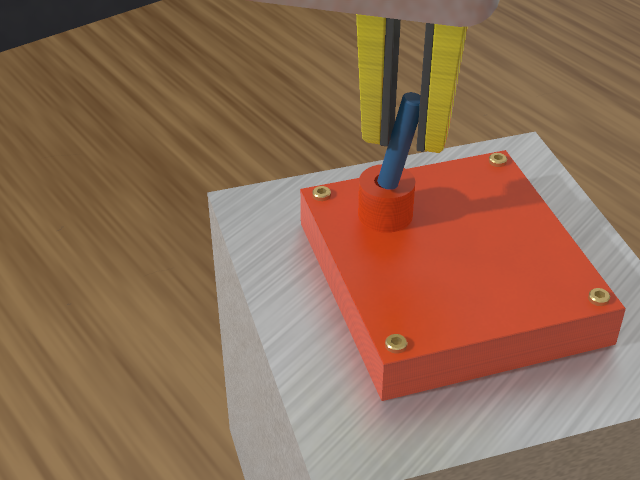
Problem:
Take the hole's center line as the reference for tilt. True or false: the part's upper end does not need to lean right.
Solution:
true

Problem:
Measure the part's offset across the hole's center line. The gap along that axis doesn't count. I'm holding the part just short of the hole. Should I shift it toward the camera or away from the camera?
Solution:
I should shift it away from the camera.
